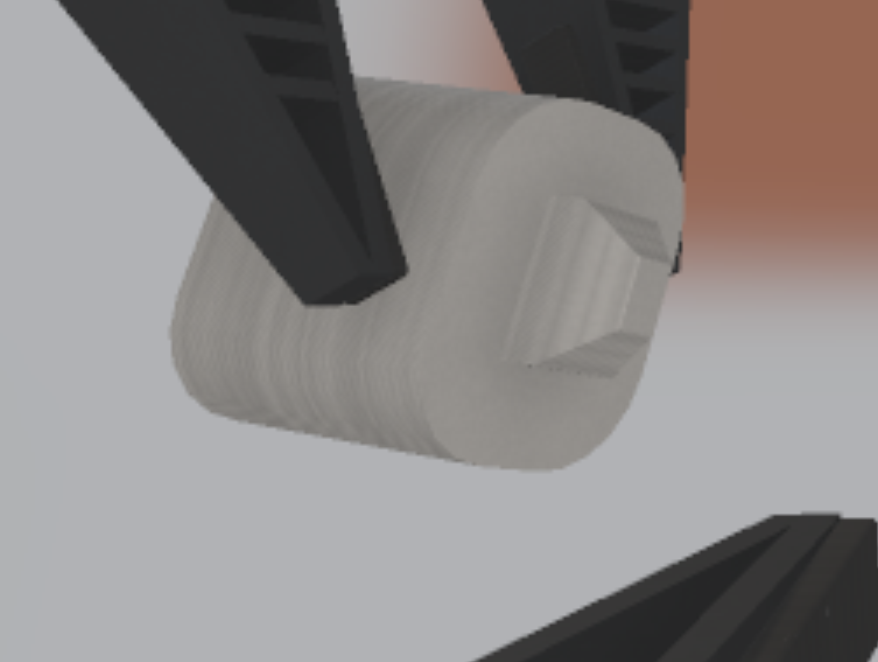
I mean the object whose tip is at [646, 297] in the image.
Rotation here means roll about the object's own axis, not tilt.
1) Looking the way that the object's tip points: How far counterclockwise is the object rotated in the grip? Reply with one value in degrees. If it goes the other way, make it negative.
11
